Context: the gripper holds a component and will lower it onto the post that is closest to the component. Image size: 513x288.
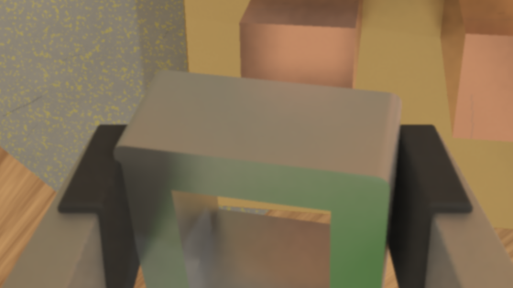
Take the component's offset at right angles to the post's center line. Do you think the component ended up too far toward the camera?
No
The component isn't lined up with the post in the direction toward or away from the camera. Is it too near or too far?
Too far
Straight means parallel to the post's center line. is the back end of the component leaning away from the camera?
yes
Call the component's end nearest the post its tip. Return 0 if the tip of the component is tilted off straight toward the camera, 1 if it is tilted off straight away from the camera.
0
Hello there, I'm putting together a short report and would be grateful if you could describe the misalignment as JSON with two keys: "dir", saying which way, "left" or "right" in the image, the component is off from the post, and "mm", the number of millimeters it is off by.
{"dir": "right", "mm": 1.3}
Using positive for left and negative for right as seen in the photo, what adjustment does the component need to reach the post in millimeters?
+1.3 mm
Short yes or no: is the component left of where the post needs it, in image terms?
No
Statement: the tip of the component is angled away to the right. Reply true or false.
true
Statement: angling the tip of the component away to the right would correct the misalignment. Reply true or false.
false
